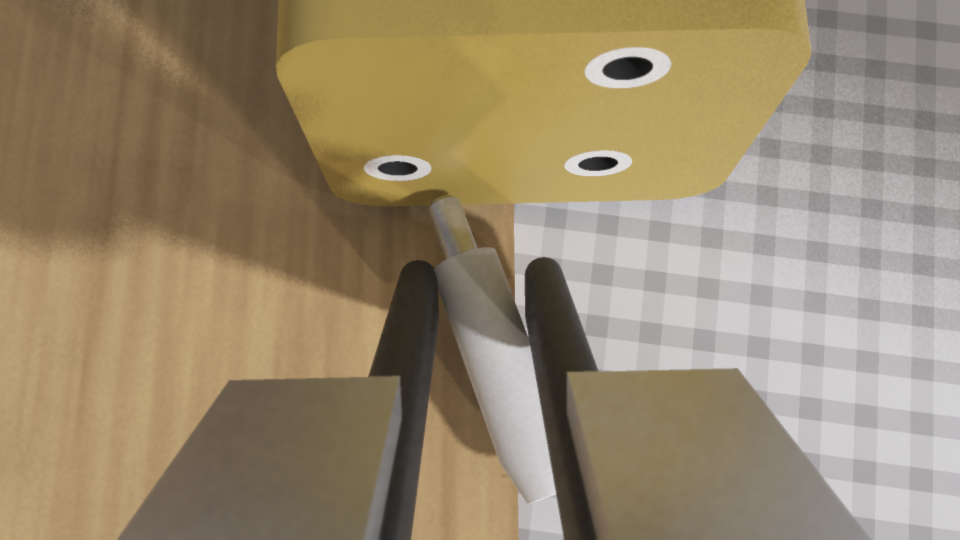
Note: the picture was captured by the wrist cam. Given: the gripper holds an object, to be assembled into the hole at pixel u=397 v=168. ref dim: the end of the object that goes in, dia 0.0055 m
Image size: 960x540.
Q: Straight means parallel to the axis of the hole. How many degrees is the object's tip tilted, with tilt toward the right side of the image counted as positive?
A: -18°
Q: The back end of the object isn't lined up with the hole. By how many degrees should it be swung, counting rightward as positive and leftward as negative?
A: -18°
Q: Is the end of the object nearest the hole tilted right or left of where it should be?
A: left
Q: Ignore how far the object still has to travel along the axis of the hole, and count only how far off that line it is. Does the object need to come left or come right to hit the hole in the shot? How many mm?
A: Left, 6.9 mm
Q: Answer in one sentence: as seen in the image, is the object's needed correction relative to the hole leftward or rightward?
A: Its needed correction is leftward.
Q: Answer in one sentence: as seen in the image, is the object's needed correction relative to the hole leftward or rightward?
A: Its needed correction is leftward.
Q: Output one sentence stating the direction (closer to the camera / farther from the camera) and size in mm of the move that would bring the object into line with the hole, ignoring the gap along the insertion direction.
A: Move it 8.9 mm closer to the camera.
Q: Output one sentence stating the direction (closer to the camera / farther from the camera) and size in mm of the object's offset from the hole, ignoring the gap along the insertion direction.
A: The object is 8.9 mm farther from the camera.
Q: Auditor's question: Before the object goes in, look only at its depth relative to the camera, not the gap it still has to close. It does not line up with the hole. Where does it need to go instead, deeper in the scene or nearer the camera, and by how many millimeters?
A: Nearer the camera, 8.9 mm
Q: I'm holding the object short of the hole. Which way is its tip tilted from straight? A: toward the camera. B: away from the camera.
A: B
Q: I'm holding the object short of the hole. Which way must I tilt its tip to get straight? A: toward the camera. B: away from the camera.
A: A
